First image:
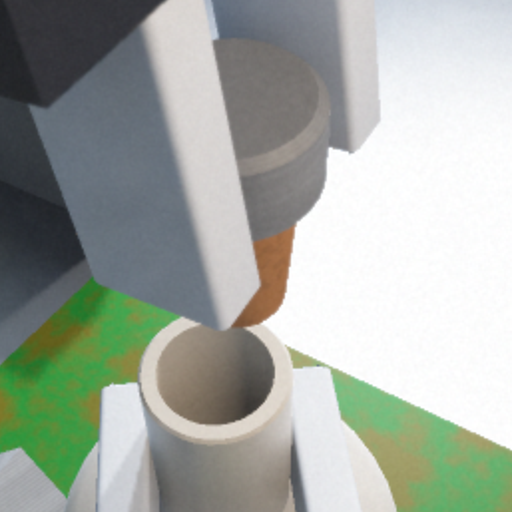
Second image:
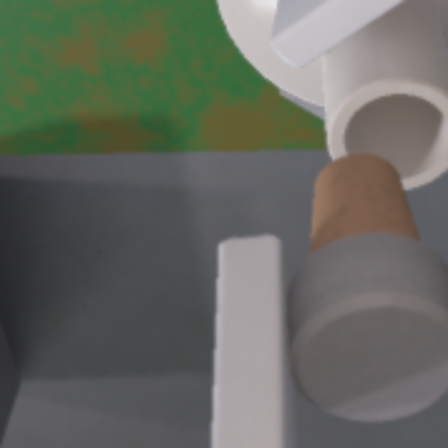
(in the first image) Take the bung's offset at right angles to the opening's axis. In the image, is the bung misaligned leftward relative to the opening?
No
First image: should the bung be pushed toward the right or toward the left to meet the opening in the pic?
toward the left
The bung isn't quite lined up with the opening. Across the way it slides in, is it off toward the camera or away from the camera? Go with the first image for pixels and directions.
away
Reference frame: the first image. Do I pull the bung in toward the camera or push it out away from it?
Pull it in toward the camera, 4.5 mm.
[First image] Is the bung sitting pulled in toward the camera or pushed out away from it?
Pushed out away from the camera, 4.5 mm.
